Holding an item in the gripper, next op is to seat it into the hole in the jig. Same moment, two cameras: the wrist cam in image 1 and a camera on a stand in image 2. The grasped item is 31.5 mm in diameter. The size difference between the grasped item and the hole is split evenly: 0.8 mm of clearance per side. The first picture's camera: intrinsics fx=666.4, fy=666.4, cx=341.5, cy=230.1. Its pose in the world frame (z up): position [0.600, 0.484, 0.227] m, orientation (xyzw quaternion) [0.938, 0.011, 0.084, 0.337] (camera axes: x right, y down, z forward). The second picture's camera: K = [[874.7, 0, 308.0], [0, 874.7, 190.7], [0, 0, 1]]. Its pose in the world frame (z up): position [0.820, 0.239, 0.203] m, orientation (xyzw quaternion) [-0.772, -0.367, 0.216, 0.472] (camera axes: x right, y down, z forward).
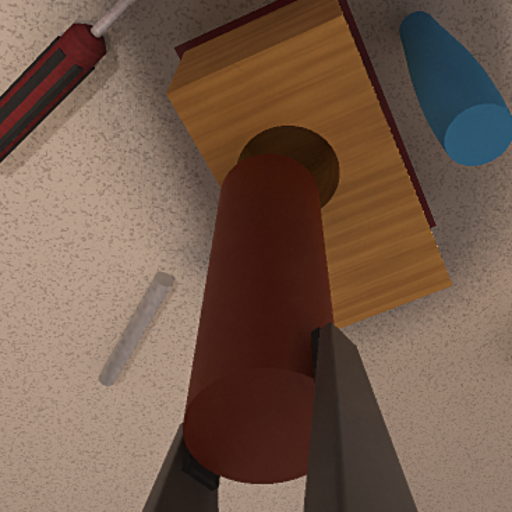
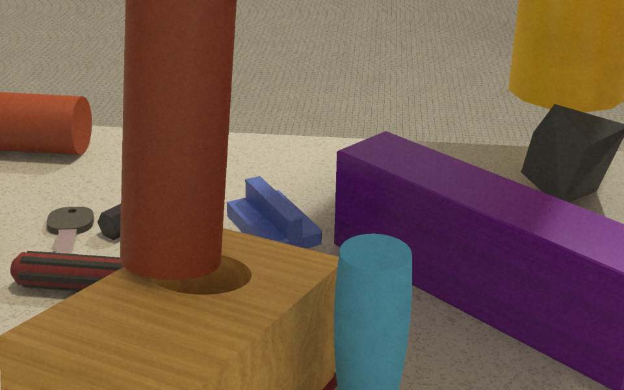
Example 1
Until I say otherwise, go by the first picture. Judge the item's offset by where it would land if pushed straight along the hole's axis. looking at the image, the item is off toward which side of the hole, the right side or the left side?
the left side
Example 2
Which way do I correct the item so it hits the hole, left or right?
right
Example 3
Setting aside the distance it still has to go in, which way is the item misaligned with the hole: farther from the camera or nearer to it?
Farther
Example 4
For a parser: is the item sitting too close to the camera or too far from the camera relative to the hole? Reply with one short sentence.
It is too far from the camera.
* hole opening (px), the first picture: (288, 174)
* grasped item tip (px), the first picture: (269, 199)
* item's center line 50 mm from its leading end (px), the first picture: (268, 290)
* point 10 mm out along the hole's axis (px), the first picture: (288, 188)
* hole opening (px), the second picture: (199, 272)
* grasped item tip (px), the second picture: (170, 259)
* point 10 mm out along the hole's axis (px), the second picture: (201, 242)
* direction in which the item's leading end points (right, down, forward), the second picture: [-0.09, 0.95, 0.31]
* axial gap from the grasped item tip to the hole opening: 3.7 mm
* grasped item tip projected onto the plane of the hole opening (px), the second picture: (170, 270)
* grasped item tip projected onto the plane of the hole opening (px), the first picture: (269, 193)
